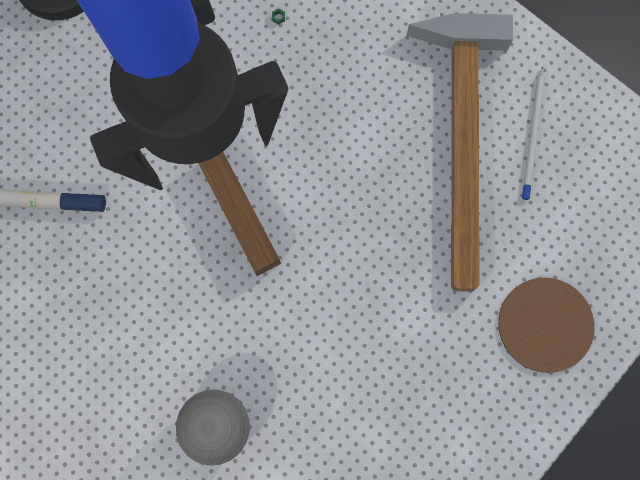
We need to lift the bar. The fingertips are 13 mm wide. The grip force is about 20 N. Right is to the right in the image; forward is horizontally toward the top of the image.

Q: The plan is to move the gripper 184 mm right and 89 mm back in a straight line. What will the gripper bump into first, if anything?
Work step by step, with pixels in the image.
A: Path of the gripper's tip: [211, 160] to [458, 277]
Height above the table: 184 mm to 184 mm
Nothing is in the way.
Answer: Nothing
